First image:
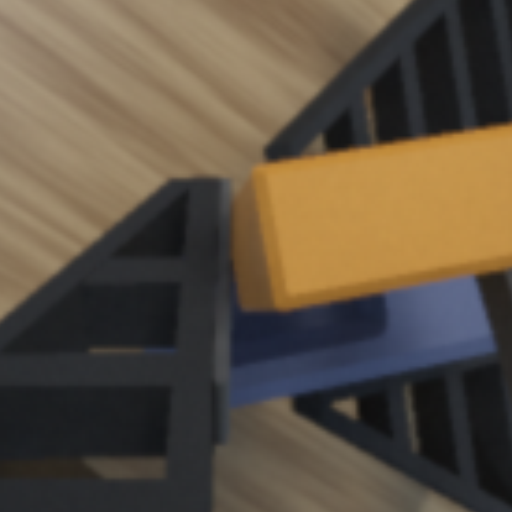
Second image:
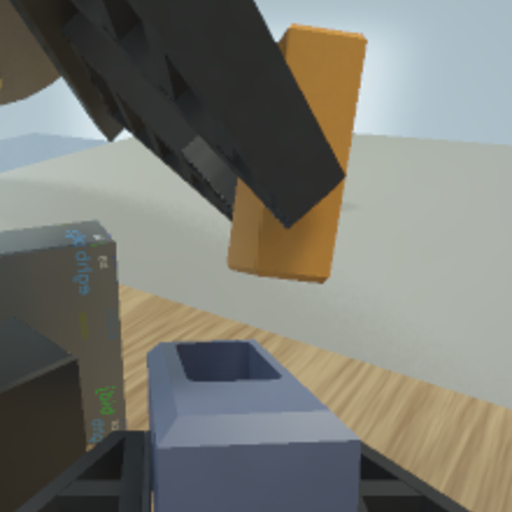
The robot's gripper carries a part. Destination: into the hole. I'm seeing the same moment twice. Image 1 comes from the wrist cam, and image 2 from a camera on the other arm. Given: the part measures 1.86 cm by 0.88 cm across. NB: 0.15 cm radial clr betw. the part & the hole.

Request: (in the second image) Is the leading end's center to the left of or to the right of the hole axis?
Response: Right

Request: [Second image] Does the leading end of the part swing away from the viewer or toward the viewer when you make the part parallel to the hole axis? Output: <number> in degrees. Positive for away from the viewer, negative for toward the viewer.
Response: 4

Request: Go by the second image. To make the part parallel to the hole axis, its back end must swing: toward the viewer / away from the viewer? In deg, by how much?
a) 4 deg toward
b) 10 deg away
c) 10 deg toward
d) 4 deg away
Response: a

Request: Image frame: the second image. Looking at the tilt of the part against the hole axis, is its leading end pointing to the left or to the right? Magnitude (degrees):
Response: Left, 7 deg

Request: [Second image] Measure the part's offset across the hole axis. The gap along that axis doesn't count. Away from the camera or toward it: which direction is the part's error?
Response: Toward the camera.

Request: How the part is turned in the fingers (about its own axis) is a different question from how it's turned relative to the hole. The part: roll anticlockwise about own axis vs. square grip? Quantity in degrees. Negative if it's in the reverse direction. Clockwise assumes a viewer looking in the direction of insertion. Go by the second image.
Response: 10

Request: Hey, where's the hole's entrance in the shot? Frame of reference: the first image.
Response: [282, 296]

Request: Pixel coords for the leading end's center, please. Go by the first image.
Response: [332, 241]

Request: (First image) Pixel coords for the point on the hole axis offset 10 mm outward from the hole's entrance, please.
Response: [303, 310]

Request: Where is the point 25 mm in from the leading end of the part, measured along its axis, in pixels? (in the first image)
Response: [403, 213]

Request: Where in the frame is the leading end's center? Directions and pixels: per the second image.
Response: [270, 276]

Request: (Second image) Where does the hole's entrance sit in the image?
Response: [222, 358]

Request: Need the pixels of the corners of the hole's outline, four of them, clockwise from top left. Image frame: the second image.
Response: [174, 343], [248, 341], [286, 379], [187, 382]

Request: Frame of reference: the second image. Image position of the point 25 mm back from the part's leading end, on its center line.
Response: [300, 72]

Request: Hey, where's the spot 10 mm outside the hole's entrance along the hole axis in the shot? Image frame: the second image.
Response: [222, 286]

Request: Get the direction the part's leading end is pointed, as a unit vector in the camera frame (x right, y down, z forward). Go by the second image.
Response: [-0.12, 0.98, 0.14]

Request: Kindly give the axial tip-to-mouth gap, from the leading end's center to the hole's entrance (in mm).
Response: 11.6 mm

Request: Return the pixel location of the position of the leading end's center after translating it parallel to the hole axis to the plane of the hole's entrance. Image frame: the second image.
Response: [269, 363]

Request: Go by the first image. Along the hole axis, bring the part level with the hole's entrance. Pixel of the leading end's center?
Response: [304, 234]

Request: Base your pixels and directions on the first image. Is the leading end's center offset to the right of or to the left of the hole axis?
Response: Right

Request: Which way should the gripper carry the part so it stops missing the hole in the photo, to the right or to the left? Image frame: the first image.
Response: It should carry it to the left.

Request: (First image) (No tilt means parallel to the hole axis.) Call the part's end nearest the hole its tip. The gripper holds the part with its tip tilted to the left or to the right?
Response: The tip is tilted to the right.
